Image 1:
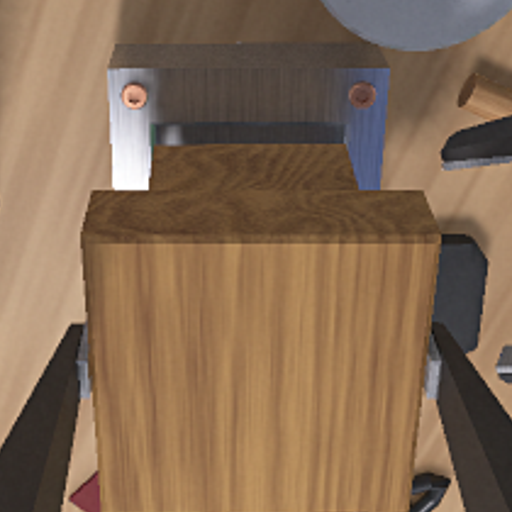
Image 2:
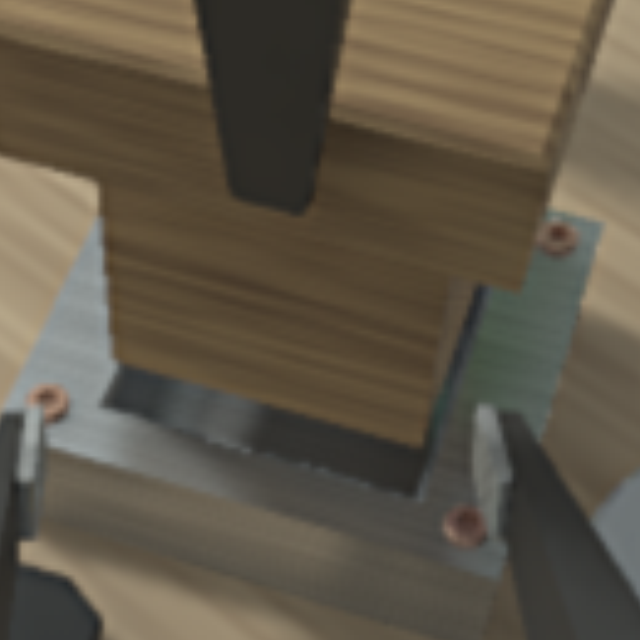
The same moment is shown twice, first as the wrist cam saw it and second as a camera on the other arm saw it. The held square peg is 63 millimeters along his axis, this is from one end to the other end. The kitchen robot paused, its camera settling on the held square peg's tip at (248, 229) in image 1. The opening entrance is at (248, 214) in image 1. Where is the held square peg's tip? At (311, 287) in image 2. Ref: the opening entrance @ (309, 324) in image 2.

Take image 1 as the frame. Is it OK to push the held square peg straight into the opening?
Yes. It's lined up and straight, so push it straight in.
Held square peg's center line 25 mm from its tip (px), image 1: (251, 282)
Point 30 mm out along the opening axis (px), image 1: (253, 276)
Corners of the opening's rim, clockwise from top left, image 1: (154, 127), (345, 126), (335, 294), (160, 295)
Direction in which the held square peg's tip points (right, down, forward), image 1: [0.00, -0.52, 0.86]
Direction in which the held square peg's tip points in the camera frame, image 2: [0.01, 0.55, 0.84]
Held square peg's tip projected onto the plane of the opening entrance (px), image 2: (309, 323)
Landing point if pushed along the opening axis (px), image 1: (247, 215)
